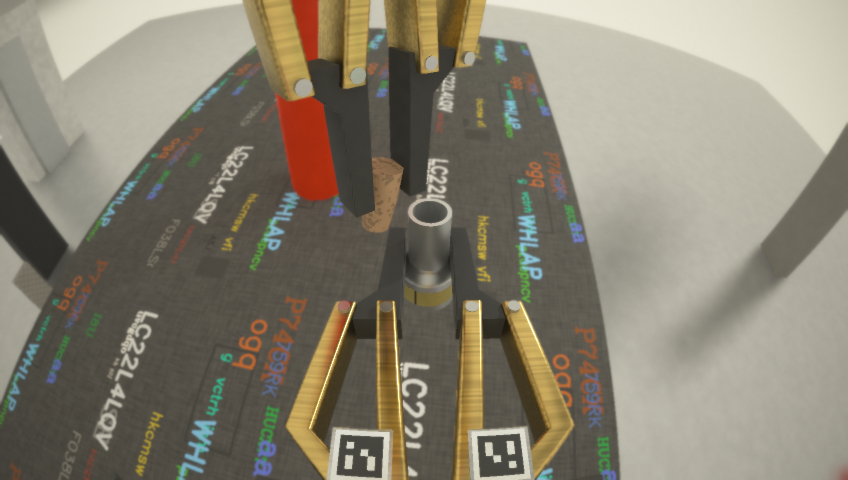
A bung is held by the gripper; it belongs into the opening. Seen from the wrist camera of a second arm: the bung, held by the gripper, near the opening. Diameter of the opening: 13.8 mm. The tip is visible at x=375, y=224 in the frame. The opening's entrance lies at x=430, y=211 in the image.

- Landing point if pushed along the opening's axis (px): x=375, y=226
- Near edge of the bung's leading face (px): x=375, y=232
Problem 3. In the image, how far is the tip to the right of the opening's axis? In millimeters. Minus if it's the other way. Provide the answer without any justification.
-20.9
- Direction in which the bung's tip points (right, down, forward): [-0.18, 0.79, 0.58]
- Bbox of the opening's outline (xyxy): [412, 200, 447, 223]
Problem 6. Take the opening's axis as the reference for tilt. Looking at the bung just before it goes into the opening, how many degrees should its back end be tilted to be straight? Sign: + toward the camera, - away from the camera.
+7°
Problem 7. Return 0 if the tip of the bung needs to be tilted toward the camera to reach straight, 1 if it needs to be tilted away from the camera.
1
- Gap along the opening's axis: 1.1 mm
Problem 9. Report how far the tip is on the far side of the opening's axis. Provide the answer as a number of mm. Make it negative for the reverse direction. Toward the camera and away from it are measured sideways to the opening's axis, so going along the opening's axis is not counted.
-8.1
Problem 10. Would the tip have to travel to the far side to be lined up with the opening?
Yes
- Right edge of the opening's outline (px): x=447, y=211
